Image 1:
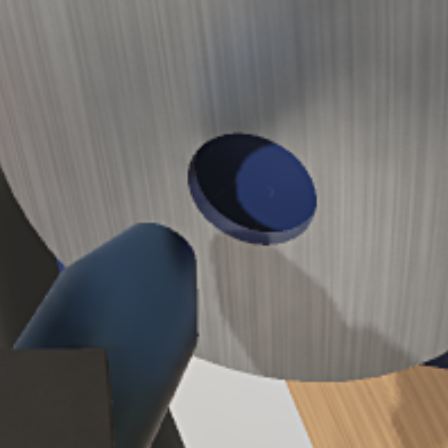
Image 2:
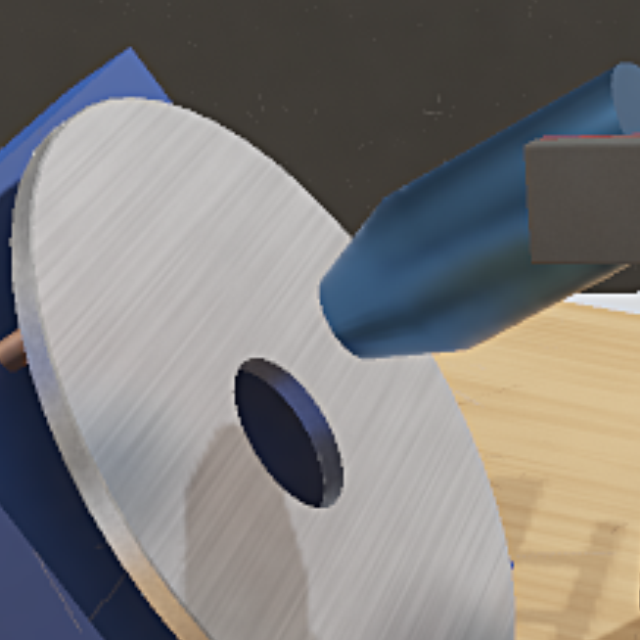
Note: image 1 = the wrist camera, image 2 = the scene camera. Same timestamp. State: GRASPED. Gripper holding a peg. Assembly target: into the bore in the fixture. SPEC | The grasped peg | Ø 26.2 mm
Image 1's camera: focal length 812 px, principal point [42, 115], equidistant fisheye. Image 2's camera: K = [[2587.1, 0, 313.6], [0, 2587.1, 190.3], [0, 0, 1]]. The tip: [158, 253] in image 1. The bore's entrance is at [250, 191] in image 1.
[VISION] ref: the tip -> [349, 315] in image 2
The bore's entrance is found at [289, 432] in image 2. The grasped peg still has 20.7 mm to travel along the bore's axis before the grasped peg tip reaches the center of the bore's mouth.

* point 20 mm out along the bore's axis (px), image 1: [216, 258]
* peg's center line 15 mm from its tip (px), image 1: [126, 313]
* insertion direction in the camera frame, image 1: [0.49, -0.51, 0.71]
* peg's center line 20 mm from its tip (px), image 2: [452, 259]
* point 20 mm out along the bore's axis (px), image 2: [388, 373]
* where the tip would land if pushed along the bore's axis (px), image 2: [247, 378]
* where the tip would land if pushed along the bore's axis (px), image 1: [198, 186]
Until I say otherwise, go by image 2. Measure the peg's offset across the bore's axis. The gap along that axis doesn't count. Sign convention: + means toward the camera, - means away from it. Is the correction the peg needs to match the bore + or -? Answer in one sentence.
The correction is -.
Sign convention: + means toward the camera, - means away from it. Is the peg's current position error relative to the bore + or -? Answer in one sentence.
The error is +.
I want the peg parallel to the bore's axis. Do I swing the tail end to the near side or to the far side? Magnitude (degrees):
3° to the far side
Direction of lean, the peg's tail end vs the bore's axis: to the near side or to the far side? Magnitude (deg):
3° to the near side
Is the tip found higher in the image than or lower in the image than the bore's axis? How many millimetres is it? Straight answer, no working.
10.6 mm higher
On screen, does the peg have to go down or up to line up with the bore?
Down
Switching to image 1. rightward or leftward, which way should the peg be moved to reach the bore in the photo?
rightward
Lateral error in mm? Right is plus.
-9.5 mm
